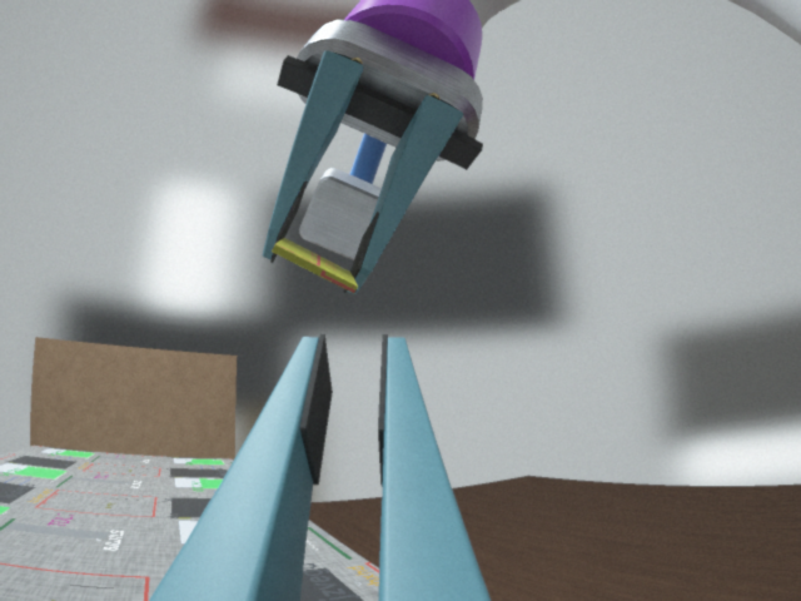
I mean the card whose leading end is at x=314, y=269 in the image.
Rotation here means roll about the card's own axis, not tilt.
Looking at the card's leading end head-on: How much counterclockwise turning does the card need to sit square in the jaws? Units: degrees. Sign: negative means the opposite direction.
5
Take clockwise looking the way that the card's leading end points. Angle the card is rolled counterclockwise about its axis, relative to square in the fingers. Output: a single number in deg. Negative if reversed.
5
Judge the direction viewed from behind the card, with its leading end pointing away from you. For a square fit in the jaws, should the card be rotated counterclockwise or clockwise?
Clockwise
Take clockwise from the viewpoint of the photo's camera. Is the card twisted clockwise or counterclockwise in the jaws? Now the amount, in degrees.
5° clockwise
